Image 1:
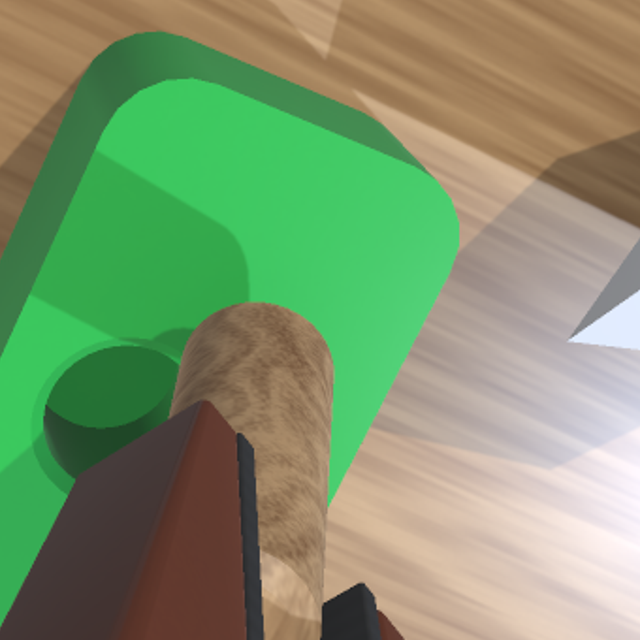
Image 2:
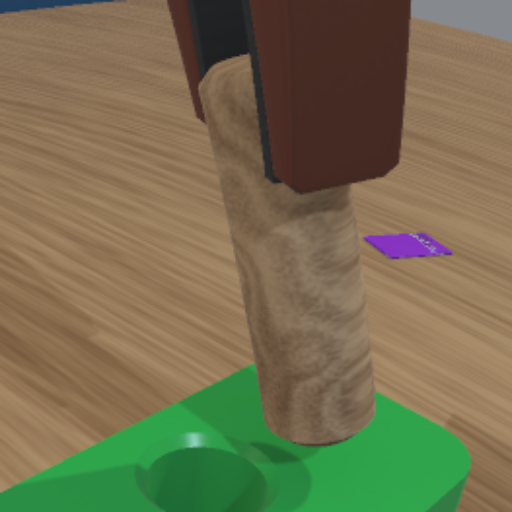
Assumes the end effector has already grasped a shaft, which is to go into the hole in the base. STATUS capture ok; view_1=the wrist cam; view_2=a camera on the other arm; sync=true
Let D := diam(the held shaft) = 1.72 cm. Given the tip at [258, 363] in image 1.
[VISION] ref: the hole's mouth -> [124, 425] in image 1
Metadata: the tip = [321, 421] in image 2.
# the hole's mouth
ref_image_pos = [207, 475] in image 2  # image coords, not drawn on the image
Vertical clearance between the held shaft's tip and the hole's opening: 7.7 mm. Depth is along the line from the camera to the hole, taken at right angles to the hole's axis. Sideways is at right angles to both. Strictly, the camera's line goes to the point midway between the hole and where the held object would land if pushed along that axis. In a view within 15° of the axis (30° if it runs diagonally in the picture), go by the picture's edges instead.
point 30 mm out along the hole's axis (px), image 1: [161, 545]
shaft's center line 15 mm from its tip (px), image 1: [249, 426]
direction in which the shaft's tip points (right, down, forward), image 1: [0.12, -0.39, 0.91]
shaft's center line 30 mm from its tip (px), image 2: [295, 236]
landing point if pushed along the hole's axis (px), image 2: [313, 462]
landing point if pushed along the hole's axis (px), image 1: [245, 338]
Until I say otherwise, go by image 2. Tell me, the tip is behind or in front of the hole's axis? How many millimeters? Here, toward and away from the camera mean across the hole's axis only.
behind, 8 mm
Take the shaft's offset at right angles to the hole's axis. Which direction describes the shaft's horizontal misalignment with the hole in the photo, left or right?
Right
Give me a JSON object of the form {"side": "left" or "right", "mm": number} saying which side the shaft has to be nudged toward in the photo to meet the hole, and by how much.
{"side": "left", "mm": 16}
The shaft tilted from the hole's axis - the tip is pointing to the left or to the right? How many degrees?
right, 15°
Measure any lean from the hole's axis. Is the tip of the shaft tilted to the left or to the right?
The tip is tilted to the right.
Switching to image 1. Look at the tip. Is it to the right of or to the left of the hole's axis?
right
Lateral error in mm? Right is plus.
17 mm
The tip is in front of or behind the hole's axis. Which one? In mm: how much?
in front, 5 mm
